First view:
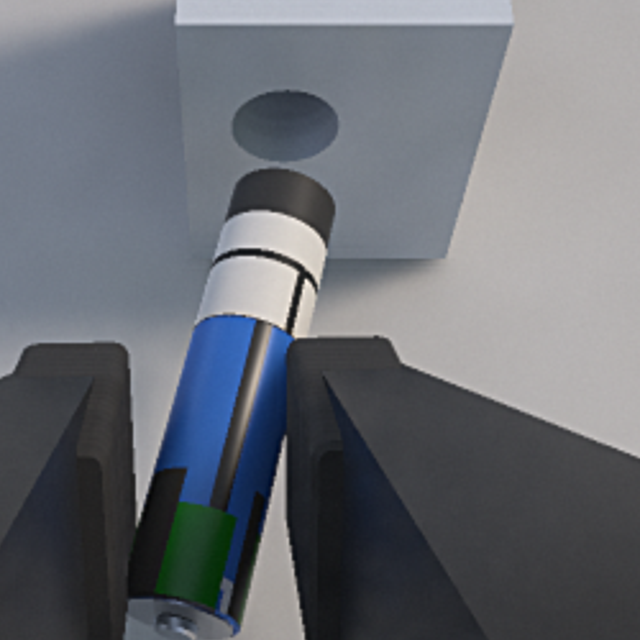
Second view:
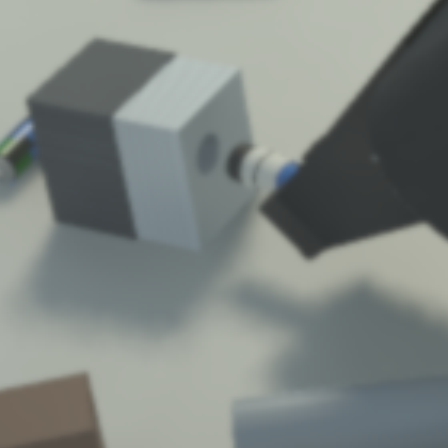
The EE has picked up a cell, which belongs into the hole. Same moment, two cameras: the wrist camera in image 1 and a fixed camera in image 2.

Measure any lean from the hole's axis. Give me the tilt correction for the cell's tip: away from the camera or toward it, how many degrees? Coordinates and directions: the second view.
Toward the camera, 10°

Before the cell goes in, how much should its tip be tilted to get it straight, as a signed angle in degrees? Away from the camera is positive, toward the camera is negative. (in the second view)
-10°

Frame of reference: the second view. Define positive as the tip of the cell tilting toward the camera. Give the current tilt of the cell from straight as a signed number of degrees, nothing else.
-10

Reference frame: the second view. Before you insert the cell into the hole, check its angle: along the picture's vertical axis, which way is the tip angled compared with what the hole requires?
Up
